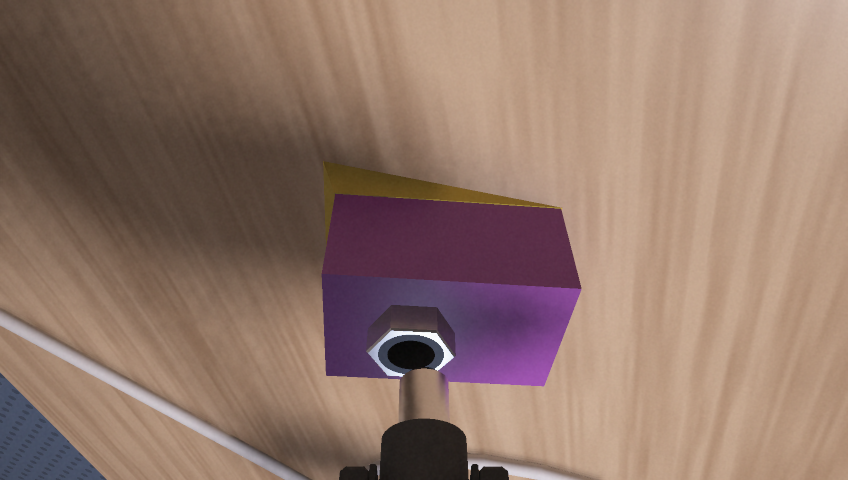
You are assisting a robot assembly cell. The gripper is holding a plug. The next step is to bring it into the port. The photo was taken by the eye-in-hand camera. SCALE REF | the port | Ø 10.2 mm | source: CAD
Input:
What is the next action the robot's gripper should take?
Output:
Shift the plug 3 mm left and 3 mm away from the camera. Then push it straight in.
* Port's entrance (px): (411, 355)
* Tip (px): (424, 376)
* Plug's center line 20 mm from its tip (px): (424, 472)
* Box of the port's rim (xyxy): [387, 340, 434, 369]
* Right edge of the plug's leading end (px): (440, 376)
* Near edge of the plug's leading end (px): (424, 366)
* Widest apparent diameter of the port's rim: 48 px
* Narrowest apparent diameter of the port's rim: 29 px
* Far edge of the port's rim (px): (411, 369)
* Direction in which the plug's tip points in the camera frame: [0.00, -0.68, 0.73]
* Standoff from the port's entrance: 7 mm
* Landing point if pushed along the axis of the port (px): (424, 346)
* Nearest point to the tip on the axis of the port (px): (410, 384)
